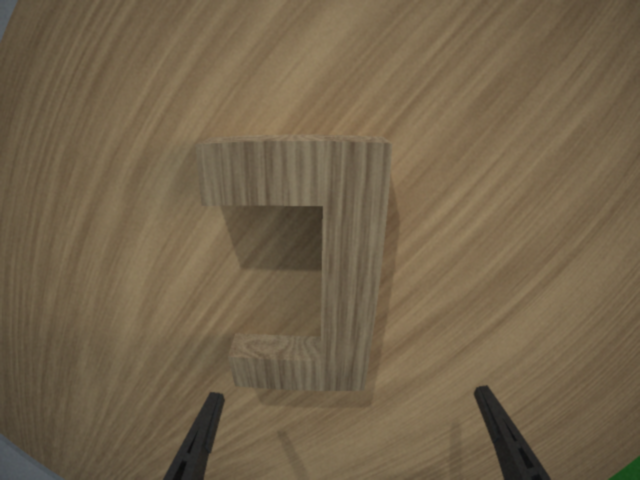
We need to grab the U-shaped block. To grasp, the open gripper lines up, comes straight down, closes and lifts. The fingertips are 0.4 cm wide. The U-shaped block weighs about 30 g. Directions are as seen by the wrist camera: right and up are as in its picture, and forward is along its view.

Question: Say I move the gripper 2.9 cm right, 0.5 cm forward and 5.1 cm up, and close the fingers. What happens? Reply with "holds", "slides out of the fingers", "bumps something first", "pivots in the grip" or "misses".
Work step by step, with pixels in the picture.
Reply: Open fingertips: [301, 257] and [538, 254]
Their height above the table: 0.7 cm
Way in: clear.
The fingers overlap it by 0.8 cm from their tips.
Width at the pads: 2.1 cm
Once gripped, the pads press on it about 15° from head-on.
Weight: about 30 g
Center of mass: [315, 283], 1.6 cm horizontally from the middle of where it's gripped
The pads can hold that.
Answer: holds

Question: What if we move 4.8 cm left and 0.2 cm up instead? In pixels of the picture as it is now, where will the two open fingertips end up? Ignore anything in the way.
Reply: [115, 375] and [349, 395]

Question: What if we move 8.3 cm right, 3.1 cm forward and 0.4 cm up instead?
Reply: [423, 356] and [575, 335]

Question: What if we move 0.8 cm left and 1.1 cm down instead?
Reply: [208, 420] and [452, 418]

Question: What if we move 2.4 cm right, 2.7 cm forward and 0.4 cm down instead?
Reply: [294, 380] and [493, 368]

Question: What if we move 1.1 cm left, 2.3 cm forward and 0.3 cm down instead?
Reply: [214, 376] and [428, 376]

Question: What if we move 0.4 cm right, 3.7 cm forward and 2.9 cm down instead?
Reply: [256, 415] and [443, 409]

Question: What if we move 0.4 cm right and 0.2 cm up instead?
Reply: [234, 393] and [483, 385]
